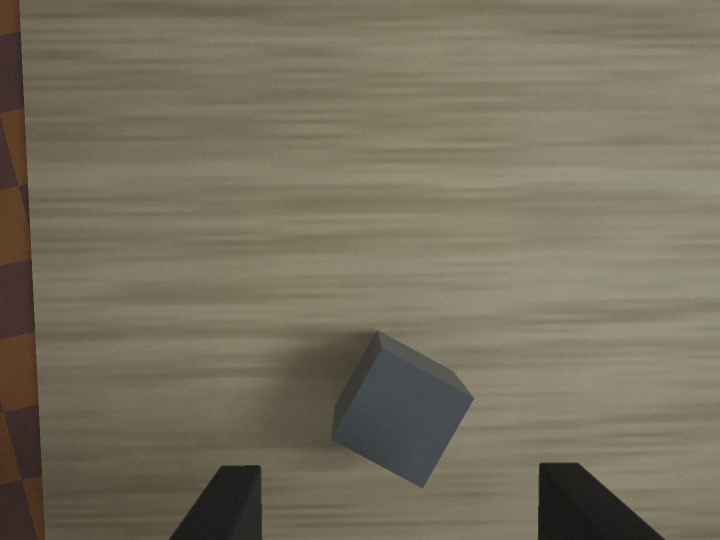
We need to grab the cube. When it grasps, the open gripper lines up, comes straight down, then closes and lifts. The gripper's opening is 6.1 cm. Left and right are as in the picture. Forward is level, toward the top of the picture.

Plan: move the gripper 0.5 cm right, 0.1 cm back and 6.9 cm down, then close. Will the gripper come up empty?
No

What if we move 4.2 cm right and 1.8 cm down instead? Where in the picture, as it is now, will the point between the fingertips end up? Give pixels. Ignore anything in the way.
(558, 476)

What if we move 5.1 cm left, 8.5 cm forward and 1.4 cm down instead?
(181, 135)
